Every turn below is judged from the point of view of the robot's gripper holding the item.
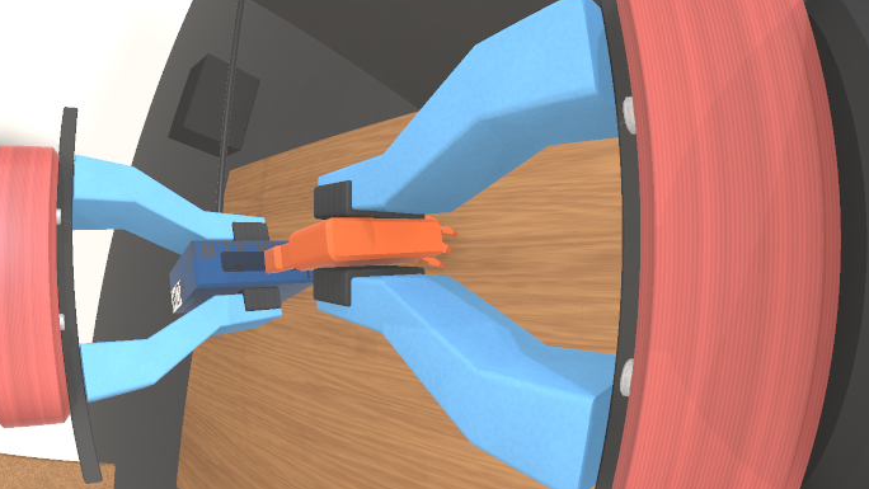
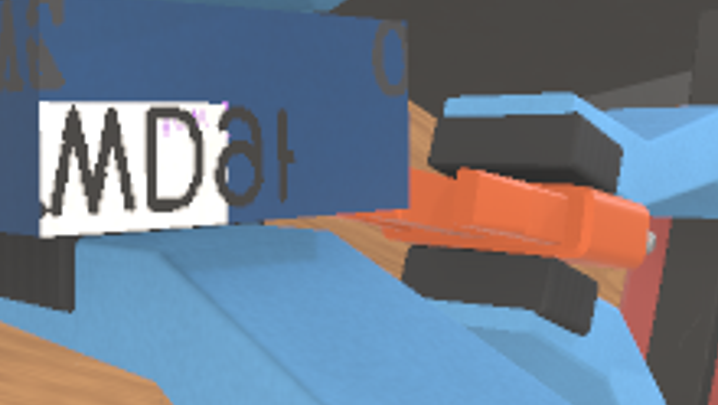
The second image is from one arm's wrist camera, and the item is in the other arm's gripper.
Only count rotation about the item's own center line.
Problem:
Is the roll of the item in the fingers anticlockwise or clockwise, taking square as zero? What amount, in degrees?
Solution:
anticlockwise, 2°
